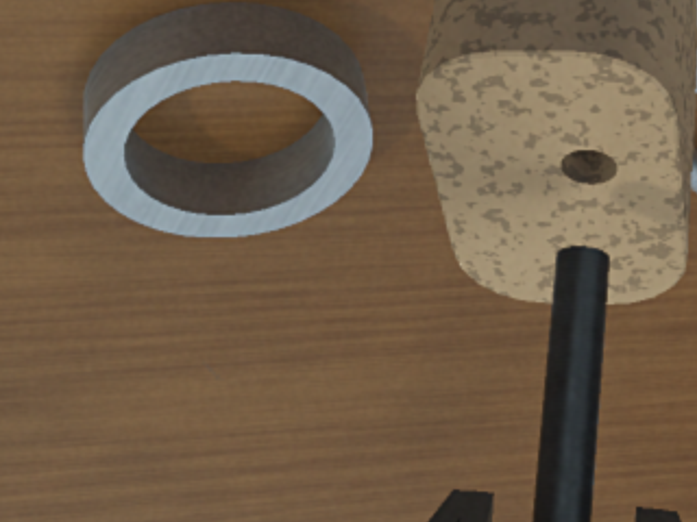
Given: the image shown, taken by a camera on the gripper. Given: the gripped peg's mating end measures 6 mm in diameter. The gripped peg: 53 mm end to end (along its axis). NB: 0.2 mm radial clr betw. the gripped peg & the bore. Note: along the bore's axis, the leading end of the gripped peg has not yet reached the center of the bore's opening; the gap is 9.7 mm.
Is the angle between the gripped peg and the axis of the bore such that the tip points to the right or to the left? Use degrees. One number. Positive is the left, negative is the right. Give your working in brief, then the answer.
Tip at [583, 257]
20 mm back along its center line: [569, 432]
If it were straight, that would be at [566, 418]
The difference has a component of 3.9 px to the right
At about 9.63 px/mm, that's 3.9 / 9.63 = 0.4 mm
Its back end leans asin(0.4 / 20) = 1° that way, so its tip points to the left
So: 1

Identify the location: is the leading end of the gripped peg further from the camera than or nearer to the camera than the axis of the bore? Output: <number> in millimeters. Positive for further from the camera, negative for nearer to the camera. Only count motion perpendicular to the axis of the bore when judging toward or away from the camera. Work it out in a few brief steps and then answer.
Tip at [583, 257], bore at [588, 167]
Gap along the axis ≈ 9.7 mm
Pushed straight in, it lands at [590, 187]
Its miss has a component of 19.5 px further from the camera
Scale that way ≈ 5.24 px/mm
Offset = 19.5 / 5.24 = 3.7 mm
So: 3.7

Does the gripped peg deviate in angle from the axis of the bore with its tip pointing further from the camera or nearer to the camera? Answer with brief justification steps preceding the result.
If it were straight, the gripped peg would be seen about 56° from end-on
It's seen about 66° from end-on
Its back end leans 66 - 56 = 10° further from the camera, so its tip points nearer to the camera
So: nearer
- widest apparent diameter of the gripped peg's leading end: 54 px
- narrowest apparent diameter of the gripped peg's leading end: 22 px
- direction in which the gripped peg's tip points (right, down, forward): [0.07, -0.86, 0.50]
